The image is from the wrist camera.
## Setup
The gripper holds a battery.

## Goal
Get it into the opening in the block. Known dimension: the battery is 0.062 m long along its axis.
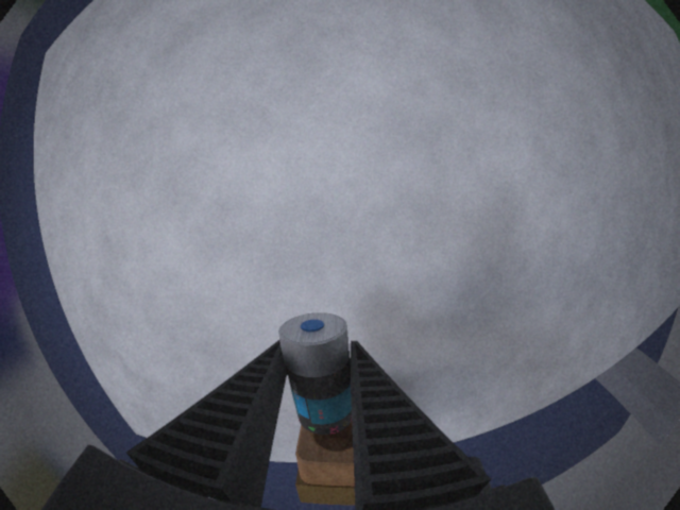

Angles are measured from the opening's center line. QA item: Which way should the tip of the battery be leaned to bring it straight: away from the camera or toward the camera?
The tip should be leaned 3° away from the camera.
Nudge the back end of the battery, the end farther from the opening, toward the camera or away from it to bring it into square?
Toward the camera
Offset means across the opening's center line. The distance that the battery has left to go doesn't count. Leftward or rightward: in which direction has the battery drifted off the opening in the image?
Leftward
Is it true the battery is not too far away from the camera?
Yes
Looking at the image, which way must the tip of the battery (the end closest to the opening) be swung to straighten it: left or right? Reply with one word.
left
